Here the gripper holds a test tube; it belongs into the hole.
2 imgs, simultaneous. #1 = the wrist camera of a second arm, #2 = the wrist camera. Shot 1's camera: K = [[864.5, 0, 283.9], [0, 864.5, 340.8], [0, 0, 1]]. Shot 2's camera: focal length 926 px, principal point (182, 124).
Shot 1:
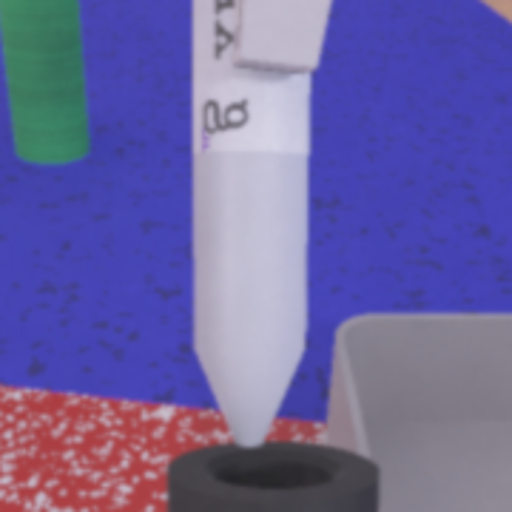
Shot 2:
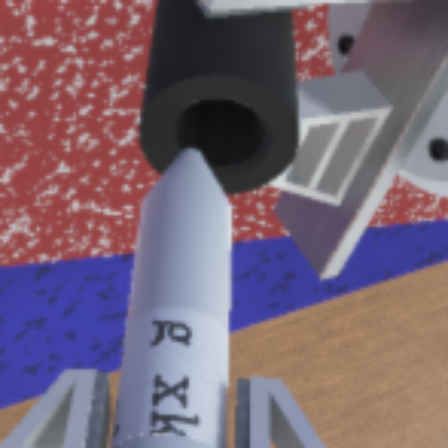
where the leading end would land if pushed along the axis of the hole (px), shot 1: (248, 458)
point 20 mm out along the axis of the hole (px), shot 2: (214, 231)
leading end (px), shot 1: (249, 442)
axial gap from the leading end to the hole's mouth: 2.0 mm
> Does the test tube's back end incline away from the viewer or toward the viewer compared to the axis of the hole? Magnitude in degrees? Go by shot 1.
toward, 0.1°
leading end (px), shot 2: (190, 156)
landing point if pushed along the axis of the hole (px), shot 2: (191, 147)
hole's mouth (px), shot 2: (218, 138)
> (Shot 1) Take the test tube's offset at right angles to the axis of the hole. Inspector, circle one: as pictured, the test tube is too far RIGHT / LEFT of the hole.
Left
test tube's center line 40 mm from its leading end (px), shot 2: (174, 373)
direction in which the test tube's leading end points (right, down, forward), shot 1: [-0.01, 0.99, 0.14]
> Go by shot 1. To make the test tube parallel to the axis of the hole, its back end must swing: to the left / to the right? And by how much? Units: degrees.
right, 0.4°
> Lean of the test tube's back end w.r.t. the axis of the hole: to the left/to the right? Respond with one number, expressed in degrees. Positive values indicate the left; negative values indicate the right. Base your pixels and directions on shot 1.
0.4
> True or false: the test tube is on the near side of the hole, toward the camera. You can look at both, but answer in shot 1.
False
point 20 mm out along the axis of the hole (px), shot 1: (276, 300)
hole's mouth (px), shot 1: (273, 467)
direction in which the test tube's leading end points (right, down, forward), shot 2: [0.06, -0.66, 0.75]
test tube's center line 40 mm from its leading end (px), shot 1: (251, 109)
